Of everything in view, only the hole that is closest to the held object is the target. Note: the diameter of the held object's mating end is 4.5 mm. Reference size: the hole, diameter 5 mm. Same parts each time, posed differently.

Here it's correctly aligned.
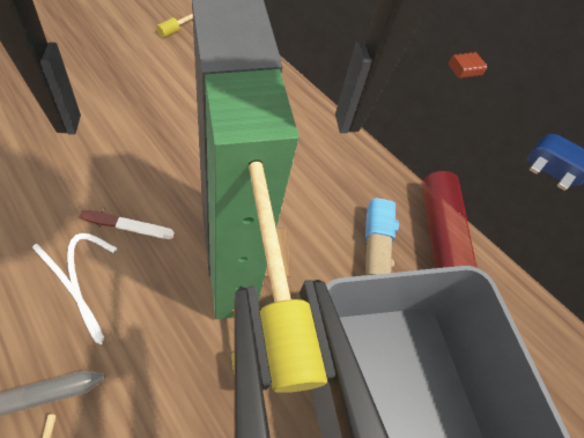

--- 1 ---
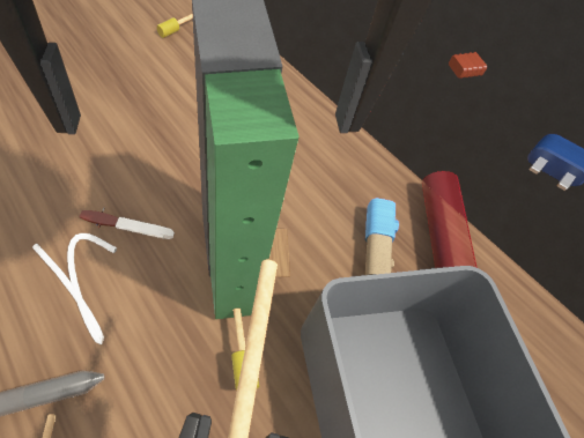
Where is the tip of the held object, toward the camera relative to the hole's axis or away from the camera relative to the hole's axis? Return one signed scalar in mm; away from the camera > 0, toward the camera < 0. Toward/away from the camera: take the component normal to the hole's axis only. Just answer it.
-1.2

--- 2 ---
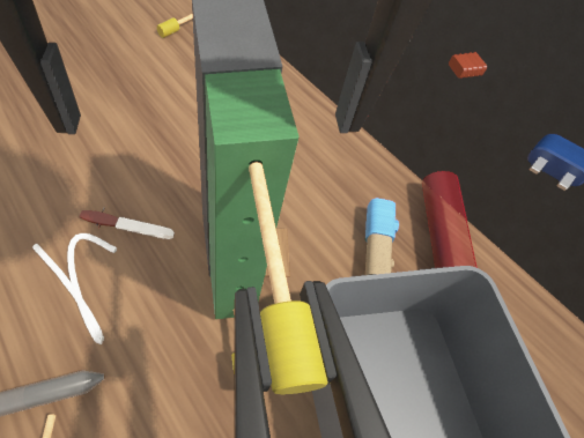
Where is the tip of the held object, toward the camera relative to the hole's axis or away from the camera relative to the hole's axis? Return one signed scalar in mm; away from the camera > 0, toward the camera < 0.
-0.1

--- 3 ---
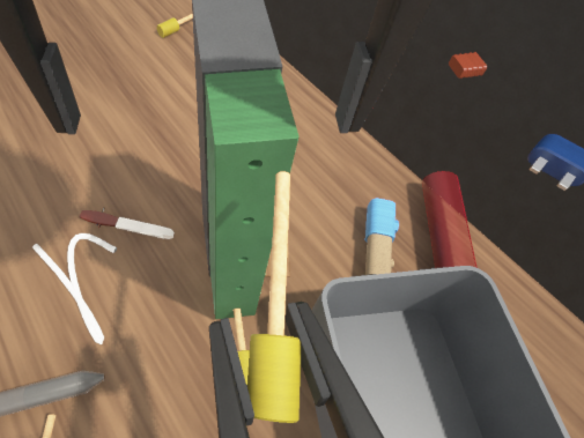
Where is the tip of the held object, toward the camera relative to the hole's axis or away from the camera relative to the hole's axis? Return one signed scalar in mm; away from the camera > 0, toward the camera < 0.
-3.0

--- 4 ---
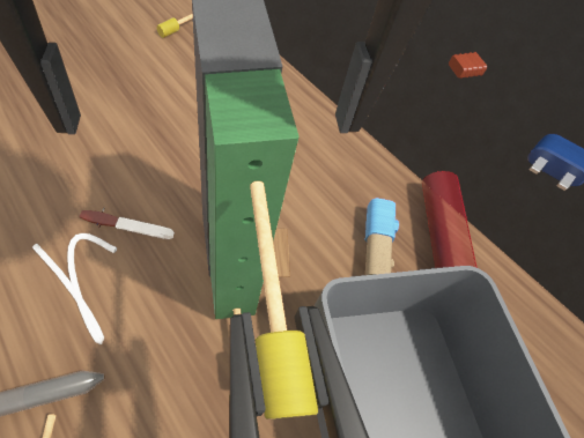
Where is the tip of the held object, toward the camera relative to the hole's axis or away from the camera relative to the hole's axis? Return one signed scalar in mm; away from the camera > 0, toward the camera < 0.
2.9

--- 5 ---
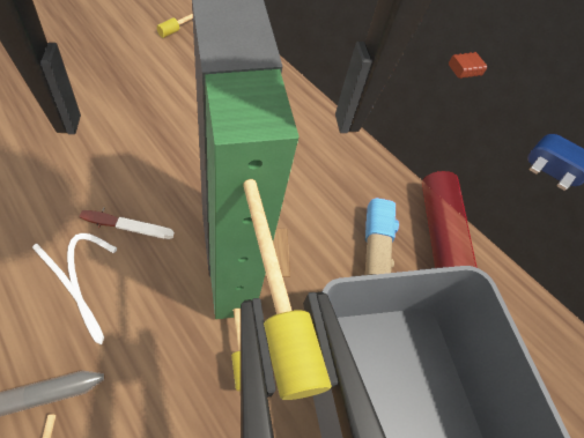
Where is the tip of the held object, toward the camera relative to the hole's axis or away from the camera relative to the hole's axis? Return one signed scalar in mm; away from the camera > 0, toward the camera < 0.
8.4

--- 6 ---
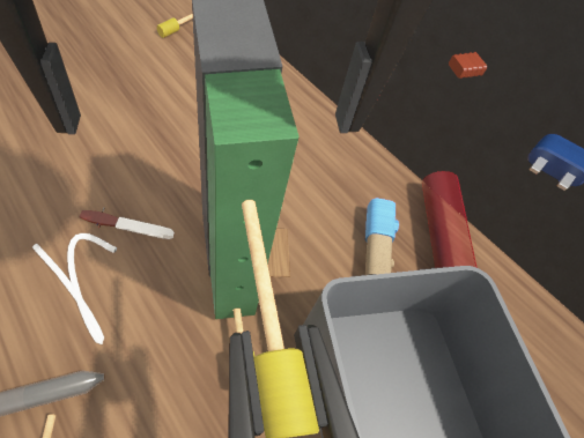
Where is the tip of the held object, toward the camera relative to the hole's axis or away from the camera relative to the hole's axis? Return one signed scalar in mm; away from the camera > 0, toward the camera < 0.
6.8

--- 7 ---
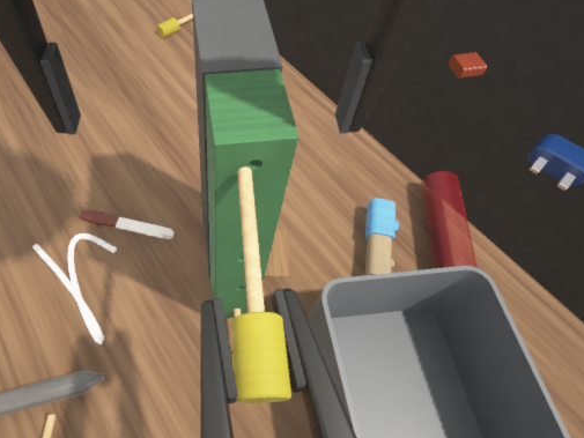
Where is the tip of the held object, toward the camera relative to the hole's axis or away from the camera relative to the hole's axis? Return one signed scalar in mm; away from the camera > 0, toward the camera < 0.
-0.9
